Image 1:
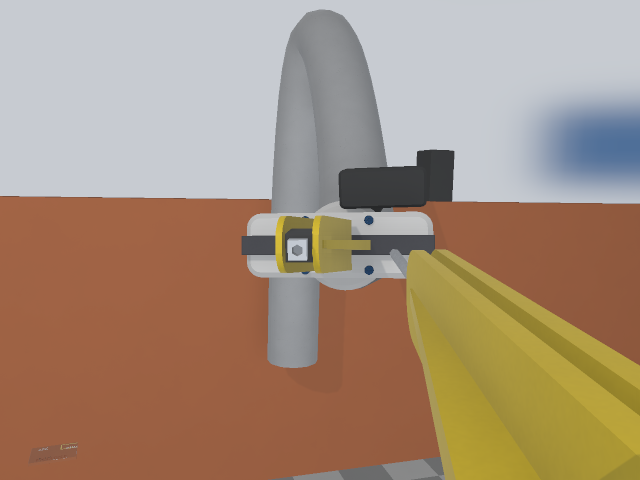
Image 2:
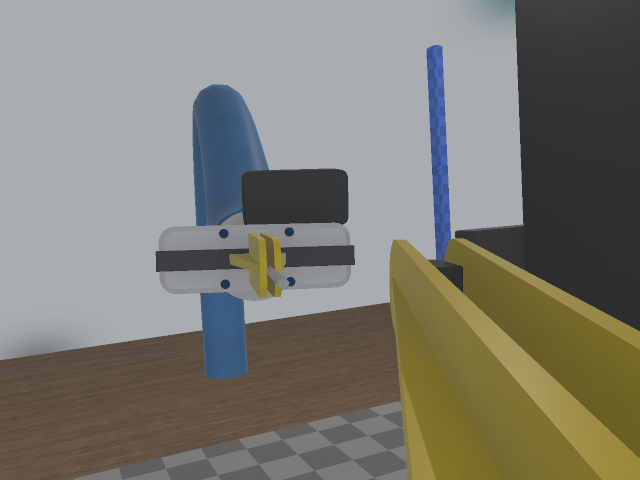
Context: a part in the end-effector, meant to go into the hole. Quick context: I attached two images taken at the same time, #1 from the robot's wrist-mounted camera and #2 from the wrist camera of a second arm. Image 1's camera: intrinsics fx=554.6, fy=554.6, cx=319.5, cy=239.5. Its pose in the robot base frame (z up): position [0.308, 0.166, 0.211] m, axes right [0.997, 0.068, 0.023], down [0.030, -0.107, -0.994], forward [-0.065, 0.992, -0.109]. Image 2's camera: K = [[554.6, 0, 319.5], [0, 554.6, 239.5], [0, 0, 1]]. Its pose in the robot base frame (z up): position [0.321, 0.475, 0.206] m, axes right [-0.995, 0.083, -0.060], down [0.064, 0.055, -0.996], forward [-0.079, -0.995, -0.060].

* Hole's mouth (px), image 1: [297, 250]
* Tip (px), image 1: [394, 253]
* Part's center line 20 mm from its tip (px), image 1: [403, 266]
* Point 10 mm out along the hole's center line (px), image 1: [293, 255]
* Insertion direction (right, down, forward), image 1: [0.07, -0.12, 0.99]
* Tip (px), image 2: [283, 283]
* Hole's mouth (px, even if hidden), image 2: [412, 278]
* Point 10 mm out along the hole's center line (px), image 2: [402, 274]
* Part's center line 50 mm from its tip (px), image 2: [270, 271]
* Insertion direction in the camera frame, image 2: [0.08, 0.04, -1.00]
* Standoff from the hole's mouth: 3.0 mm
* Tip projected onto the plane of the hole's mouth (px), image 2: [283, 285]
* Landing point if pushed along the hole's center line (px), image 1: [393, 252]
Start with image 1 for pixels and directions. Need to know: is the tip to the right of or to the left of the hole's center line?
Right
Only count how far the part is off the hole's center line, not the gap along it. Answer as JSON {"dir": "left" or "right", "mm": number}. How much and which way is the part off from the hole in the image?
{"dir": "right", "mm": 31.1}
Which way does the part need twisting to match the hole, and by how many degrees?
Clockwise, 21°
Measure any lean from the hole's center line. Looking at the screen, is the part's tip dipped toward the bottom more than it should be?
No
